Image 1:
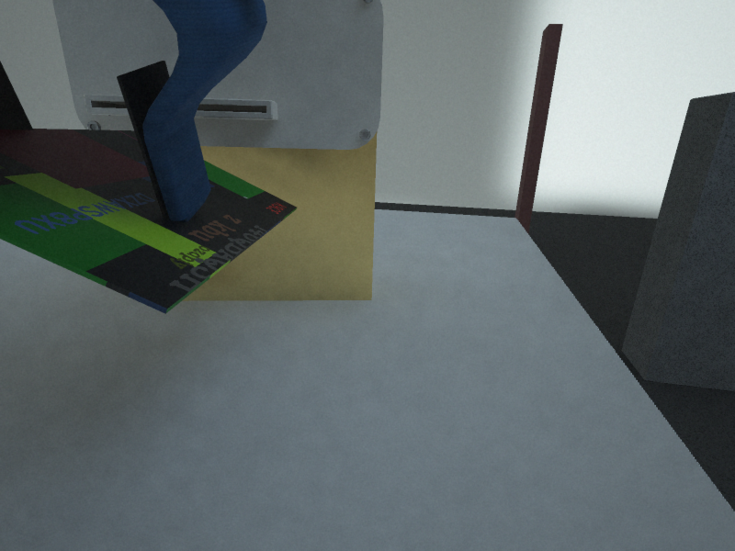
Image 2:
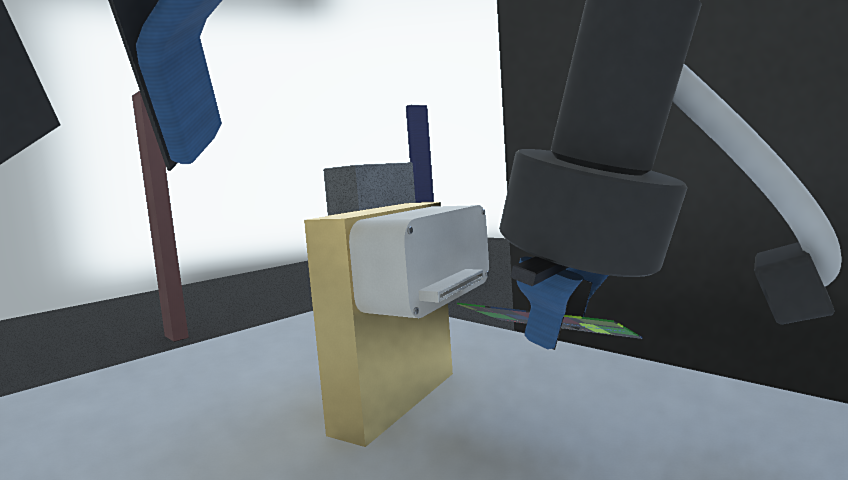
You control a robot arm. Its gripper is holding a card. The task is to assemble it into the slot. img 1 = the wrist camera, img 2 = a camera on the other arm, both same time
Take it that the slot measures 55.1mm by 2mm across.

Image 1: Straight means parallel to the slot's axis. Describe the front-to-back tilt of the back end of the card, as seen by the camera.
Leaning away from the camera

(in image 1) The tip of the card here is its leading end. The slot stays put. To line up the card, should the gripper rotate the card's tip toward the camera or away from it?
Rotate the tip 7° away from the camera.

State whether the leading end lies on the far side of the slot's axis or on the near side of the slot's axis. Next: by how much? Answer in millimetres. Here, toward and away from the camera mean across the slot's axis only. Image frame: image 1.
near side, 11 mm

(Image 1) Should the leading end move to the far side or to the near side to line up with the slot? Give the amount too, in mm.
far side, 11 mm

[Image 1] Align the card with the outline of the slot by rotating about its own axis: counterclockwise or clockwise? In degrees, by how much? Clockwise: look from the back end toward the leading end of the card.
counterclockwise, 26°

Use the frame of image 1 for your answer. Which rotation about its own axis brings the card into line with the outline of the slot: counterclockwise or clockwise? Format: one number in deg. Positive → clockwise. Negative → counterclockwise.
-26

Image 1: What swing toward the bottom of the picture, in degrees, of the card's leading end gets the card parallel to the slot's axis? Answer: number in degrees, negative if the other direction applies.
-1

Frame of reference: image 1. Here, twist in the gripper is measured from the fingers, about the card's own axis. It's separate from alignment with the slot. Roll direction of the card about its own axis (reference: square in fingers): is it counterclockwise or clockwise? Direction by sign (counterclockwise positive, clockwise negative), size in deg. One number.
-26
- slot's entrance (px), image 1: (180, 106)
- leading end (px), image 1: (223, 171)
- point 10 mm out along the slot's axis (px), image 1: (167, 104)
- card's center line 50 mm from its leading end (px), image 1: (134, 190)
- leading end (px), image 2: (480, 312)
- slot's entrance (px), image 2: (463, 284)
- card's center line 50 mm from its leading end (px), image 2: (559, 321)
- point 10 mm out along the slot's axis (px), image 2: (478, 285)
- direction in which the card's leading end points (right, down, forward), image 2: [-0.79, -0.01, 0.61]
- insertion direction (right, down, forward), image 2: [-0.86, 0.00, 0.51]
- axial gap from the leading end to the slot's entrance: 4 mm
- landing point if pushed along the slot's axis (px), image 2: (474, 311)
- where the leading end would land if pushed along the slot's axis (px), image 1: (226, 170)

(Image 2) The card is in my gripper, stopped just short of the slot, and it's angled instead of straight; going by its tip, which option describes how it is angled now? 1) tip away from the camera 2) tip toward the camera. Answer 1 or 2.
1

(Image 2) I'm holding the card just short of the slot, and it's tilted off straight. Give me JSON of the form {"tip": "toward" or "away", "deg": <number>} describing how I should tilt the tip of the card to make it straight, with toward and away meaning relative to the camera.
{"tip": "toward", "deg": 6}
